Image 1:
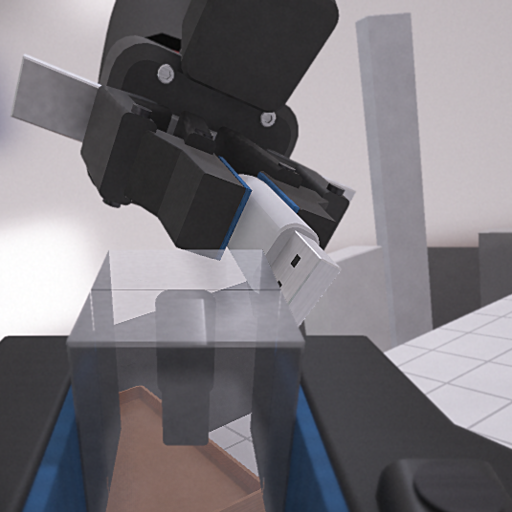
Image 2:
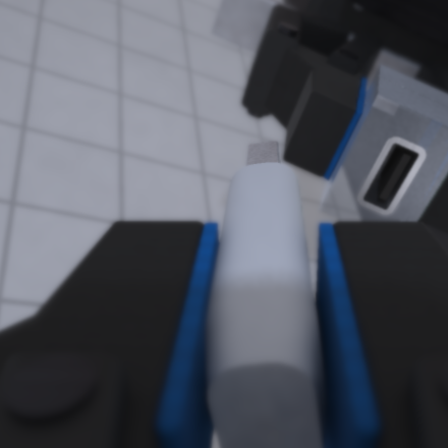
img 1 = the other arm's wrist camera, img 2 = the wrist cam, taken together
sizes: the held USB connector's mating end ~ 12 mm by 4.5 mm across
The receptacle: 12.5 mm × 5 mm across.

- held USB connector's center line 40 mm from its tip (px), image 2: (267, 356)
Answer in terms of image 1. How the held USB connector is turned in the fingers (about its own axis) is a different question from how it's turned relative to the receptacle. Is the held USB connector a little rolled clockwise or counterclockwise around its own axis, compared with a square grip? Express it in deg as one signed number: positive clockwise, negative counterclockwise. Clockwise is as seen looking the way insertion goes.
-8
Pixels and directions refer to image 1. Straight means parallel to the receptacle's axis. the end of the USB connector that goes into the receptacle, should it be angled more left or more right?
left
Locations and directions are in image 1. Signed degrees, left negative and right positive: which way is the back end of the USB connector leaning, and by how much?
-7°
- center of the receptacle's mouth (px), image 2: (390, 177)
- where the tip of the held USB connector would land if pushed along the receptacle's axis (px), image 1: (341, 350)
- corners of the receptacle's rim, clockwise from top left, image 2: (394, 142), (420, 153), (386, 210), (362, 199)
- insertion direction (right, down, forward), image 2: [0.20, -0.46, 0.86]
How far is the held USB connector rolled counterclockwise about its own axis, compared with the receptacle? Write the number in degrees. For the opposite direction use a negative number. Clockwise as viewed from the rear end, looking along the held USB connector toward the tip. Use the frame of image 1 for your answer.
29
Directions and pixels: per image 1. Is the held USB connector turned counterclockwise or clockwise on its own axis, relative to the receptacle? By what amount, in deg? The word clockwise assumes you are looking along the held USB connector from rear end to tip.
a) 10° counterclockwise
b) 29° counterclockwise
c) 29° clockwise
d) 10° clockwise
b
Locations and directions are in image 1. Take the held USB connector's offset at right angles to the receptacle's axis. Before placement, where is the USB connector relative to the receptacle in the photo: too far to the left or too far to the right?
It's too far to the right.
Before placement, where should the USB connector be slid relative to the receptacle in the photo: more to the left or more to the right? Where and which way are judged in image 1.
It should be slid more to the left.
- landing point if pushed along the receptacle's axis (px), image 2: (288, 136)
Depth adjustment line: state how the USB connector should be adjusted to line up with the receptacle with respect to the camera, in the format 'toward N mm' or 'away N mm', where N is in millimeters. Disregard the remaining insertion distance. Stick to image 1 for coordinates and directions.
toward 6.9 mm
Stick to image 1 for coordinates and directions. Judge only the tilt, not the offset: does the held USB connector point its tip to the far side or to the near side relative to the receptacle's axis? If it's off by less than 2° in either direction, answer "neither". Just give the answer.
far side
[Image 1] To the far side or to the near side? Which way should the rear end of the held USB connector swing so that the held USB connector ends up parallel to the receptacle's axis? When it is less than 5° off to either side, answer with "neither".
far side
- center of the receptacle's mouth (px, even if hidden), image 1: (185, 345)
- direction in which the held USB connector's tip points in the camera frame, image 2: [0.01, -0.43, 0.90]
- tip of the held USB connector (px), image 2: (268, 179)
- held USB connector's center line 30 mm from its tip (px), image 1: (256, 227)
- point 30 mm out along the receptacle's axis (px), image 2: (389, 269)
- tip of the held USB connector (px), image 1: (309, 295)
